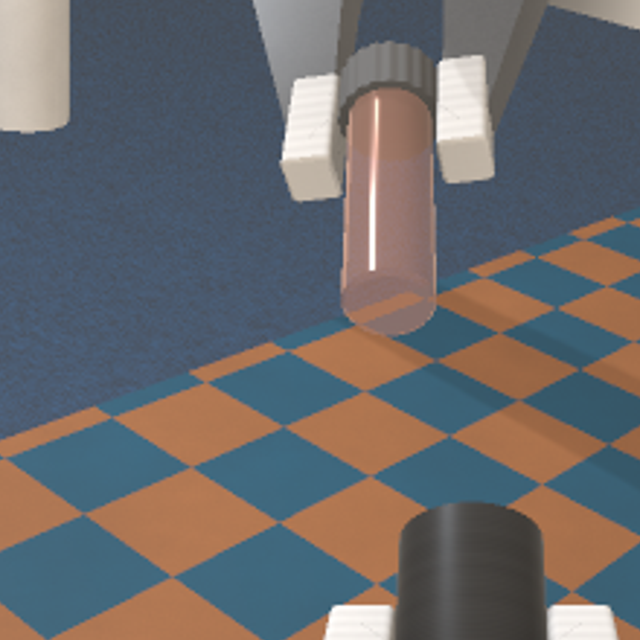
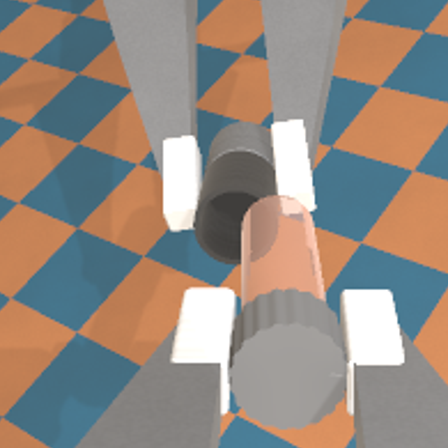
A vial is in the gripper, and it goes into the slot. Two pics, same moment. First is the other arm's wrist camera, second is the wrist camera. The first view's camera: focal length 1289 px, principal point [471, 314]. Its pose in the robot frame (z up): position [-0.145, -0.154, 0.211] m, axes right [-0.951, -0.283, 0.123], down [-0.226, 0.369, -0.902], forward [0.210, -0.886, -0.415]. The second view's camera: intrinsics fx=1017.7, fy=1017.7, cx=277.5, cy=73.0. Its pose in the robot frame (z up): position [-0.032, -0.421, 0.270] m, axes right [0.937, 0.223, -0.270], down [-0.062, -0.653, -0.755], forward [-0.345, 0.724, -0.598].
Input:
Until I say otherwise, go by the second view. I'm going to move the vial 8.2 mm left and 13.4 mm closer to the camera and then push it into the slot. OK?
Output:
No. That move goes the wrong way. Tilt the vial's back end 2.4° left, pivoting on its tip. Shift the vial 8.2 mm left and 13.4 mm farther from the camera. Then guide it straight in.
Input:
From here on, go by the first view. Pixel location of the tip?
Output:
[389, 306]
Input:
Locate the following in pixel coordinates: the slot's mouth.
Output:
[471, 542]
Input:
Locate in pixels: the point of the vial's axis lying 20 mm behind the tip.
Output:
[389, 207]
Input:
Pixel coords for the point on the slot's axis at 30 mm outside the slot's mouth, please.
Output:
[471, 360]
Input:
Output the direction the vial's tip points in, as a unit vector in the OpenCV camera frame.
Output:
[0.04, 0.73, -0.68]
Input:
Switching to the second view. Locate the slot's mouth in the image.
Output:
[235, 225]
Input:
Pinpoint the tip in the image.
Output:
[277, 226]
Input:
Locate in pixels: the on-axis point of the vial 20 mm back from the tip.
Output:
[281, 276]
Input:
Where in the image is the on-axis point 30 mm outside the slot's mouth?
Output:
[227, 289]
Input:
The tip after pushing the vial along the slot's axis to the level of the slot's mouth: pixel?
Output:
[279, 169]
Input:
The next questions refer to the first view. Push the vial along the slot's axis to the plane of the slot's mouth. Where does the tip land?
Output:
[378, 492]
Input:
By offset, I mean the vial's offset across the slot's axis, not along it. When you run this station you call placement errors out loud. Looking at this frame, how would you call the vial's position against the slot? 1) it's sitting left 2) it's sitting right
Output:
1
